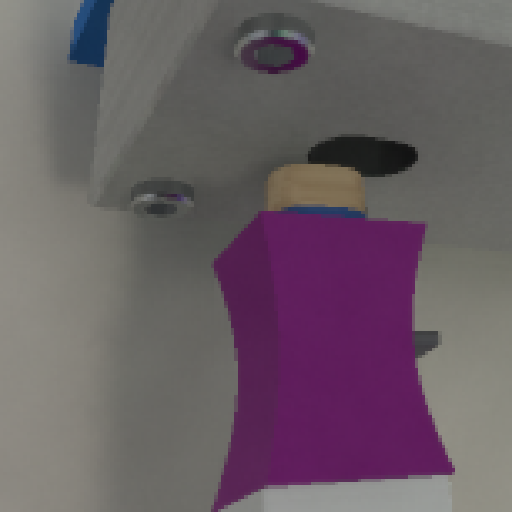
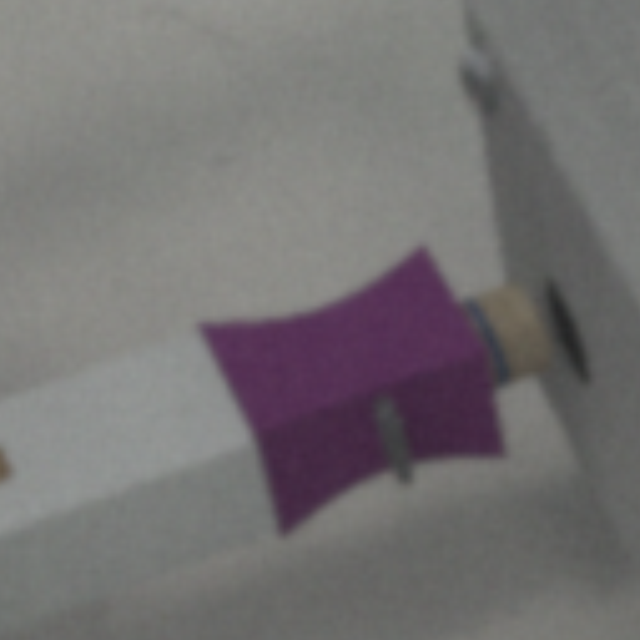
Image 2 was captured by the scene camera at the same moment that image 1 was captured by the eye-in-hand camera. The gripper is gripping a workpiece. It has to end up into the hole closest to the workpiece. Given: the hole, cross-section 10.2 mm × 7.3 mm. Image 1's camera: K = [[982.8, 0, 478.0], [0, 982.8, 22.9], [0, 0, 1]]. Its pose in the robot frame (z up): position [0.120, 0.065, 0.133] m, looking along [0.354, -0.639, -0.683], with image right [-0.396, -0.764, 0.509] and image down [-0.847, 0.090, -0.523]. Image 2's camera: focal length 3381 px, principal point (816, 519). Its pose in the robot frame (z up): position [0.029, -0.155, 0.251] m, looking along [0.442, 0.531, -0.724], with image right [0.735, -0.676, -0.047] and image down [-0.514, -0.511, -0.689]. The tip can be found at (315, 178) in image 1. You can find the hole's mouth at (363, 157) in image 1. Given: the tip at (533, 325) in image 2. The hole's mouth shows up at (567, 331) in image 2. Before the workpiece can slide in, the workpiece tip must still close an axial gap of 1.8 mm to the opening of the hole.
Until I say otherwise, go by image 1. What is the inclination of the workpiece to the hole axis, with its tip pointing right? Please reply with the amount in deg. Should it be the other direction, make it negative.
-2
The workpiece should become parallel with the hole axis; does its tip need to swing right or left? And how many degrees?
right, 2°
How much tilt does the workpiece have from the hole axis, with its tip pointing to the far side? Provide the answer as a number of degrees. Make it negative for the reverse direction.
-2
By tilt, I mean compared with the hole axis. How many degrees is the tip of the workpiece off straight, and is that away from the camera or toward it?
2°, toward the camera
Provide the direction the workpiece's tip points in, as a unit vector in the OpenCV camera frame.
[-0.14, -0.84, 0.52]
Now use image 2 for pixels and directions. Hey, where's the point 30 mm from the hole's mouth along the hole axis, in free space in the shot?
(220, 441)
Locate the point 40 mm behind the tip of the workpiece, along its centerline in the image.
(79, 488)
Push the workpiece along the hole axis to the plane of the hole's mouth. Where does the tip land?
(553, 319)
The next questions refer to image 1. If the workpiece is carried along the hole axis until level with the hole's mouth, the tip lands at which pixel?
(314, 160)
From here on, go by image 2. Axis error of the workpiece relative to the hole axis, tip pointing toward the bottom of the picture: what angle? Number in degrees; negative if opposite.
-2
